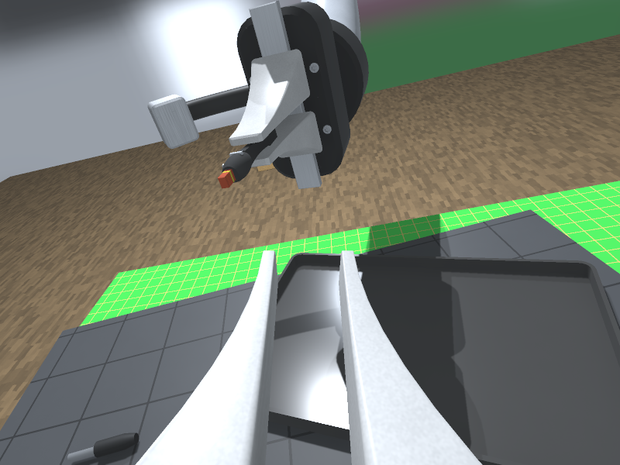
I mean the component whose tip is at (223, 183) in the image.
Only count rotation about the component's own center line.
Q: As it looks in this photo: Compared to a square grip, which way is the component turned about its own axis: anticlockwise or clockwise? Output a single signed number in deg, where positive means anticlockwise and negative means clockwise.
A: 1
